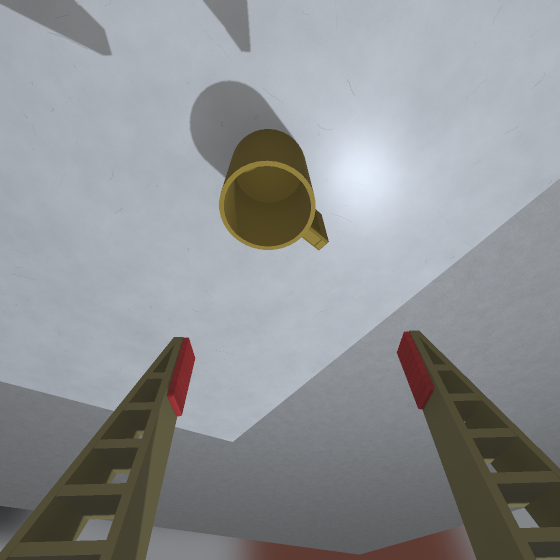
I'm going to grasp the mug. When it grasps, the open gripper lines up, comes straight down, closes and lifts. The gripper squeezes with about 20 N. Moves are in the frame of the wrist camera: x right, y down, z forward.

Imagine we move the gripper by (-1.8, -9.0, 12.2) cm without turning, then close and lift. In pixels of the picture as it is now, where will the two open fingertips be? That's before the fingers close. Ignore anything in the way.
(212, 203) and (318, 200)

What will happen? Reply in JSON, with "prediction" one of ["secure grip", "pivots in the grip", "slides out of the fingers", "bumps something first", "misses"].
{"prediction": "secure grip"}

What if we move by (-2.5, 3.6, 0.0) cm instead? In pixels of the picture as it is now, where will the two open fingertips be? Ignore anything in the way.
(133, 433) and (340, 427)

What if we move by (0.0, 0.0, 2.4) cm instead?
(206, 337) and (381, 332)

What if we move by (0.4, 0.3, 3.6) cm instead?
(220, 338) and (381, 334)

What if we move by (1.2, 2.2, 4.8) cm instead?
(237, 367) and (387, 363)

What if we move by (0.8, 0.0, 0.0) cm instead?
(211, 347) and (418, 341)

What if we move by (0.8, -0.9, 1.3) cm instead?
(217, 321) and (405, 316)

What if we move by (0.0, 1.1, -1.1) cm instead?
(184, 382) and (410, 376)

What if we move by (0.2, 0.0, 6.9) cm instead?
(226, 323) and (361, 320)
